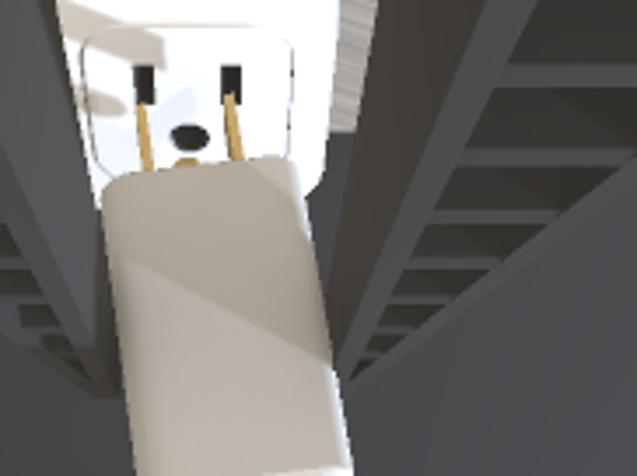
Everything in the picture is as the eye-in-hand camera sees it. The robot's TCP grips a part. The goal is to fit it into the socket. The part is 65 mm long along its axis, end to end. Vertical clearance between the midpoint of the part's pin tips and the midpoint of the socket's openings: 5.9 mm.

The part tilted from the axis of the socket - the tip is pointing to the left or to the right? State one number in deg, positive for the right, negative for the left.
-7.8

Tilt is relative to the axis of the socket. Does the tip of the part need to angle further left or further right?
Further right

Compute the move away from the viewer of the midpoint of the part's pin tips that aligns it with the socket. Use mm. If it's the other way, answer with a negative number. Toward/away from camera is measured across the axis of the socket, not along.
1.3

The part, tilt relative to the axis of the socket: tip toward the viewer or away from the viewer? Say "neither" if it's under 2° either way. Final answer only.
neither

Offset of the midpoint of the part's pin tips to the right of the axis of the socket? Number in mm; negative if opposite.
-0.4

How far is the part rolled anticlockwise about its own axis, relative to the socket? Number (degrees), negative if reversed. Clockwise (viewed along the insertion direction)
0.0
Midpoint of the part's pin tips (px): (185, 138)
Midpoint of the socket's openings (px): (188, 110)
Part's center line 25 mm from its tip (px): (208, 284)
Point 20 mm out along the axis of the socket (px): (187, 225)
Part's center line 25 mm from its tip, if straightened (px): (184, 286)
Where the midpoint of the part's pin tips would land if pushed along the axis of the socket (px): (185, 104)
